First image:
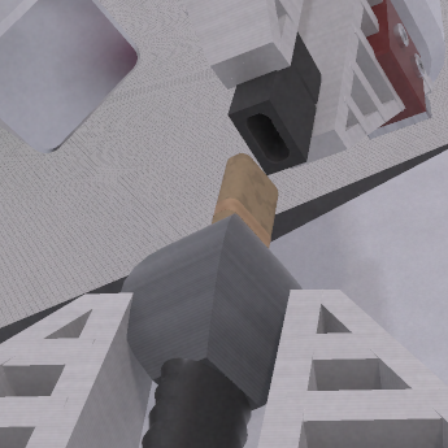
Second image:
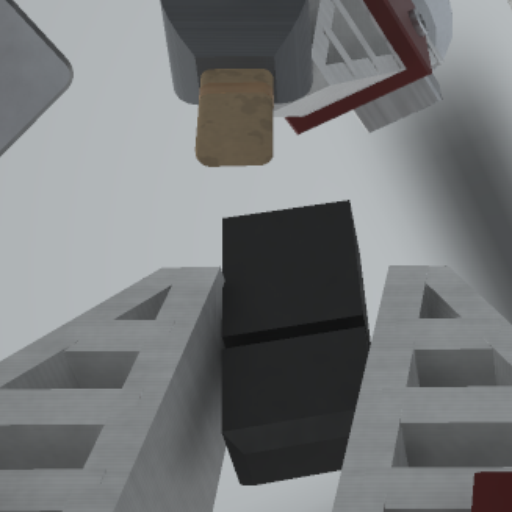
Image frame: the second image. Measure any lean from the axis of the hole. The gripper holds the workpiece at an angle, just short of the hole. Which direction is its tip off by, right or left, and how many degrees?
Left, 2 degrees

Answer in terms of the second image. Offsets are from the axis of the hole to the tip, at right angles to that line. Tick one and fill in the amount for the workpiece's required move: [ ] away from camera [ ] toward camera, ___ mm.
Toward camera, 5 mm

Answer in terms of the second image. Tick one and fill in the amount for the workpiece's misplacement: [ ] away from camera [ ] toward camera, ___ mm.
Away from camera, 5 mm

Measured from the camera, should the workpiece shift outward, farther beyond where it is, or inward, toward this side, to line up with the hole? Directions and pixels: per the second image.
Inward

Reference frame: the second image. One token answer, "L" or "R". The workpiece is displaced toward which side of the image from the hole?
L

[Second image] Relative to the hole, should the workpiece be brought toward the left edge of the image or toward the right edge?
It should be brought toward the right edge.
